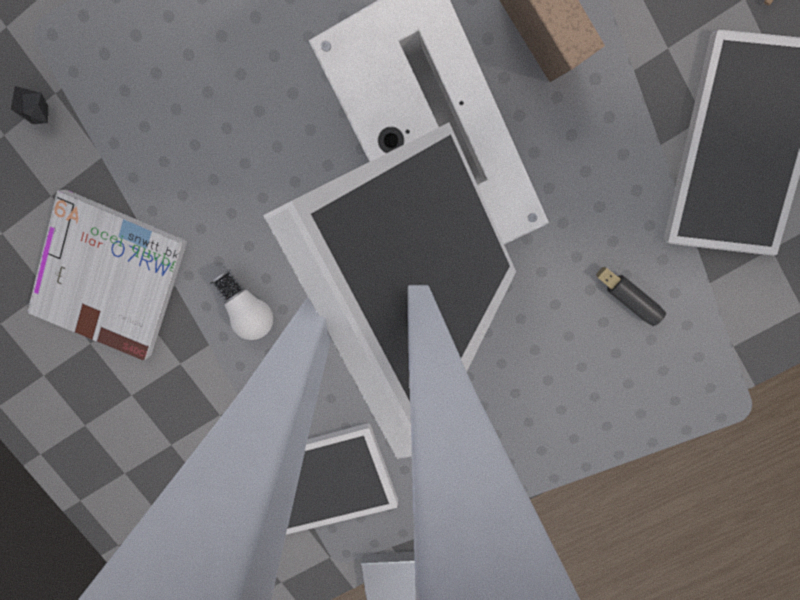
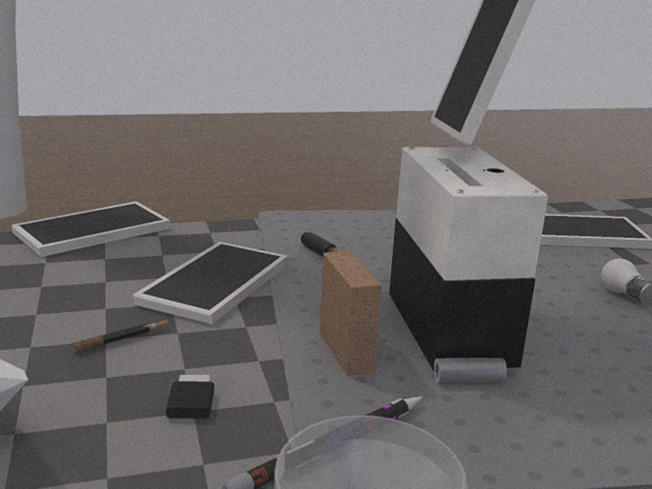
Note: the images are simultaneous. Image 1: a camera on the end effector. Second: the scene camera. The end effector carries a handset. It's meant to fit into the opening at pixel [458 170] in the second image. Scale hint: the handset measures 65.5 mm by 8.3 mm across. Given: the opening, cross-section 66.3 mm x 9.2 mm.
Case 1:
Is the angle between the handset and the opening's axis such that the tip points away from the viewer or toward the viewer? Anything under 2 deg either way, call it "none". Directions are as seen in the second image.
Toward

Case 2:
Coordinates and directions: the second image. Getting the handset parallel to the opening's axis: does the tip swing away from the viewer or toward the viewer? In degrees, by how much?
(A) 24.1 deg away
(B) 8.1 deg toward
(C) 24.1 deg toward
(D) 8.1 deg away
D

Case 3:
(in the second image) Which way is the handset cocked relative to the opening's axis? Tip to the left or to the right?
Left

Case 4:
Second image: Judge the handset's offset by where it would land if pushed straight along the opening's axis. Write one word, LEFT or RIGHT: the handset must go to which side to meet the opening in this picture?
RIGHT

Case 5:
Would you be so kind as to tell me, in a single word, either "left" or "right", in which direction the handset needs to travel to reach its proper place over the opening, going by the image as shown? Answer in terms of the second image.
right

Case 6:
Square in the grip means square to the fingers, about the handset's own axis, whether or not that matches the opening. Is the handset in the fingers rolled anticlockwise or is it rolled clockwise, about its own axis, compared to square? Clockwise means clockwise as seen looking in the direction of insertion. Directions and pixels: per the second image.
Anticlockwise

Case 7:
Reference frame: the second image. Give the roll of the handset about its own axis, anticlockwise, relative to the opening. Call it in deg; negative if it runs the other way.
-1.0

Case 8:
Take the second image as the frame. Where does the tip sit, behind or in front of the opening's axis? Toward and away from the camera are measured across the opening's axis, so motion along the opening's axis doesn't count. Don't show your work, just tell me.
Behind
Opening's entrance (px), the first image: (444, 112)
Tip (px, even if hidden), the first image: (474, 202)
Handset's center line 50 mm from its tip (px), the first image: (439, 241)
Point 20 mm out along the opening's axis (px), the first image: (444, 109)
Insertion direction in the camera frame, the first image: [0.07, -0.26, 0.96]
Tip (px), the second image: (448, 133)
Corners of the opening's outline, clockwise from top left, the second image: (435, 157), (448, 157), (484, 186), (470, 186)
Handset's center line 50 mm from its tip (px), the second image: (479, 62)
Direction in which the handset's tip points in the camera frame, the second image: [-0.36, 0.89, 0.27]
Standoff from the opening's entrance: 15.5 mm
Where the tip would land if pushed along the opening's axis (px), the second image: (446, 155)
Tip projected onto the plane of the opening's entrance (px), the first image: (472, 199)

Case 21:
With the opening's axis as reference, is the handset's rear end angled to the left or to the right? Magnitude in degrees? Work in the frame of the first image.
Left, 16.4 deg

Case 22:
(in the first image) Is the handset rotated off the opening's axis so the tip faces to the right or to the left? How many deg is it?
Right, 16.4 deg
